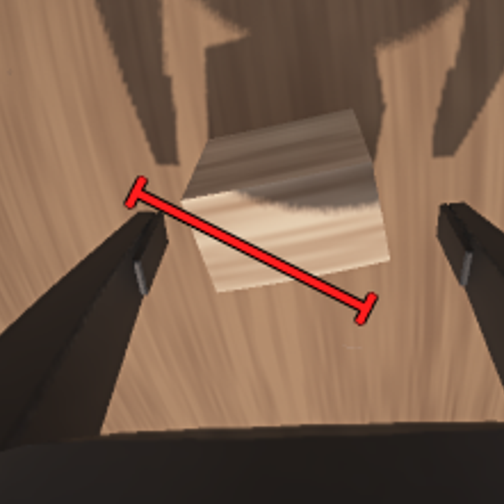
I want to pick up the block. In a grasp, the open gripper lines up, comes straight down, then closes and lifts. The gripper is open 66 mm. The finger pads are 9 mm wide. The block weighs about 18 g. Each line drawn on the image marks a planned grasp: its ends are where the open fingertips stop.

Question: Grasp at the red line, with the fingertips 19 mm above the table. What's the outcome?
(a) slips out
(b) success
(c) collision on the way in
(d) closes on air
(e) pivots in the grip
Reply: a
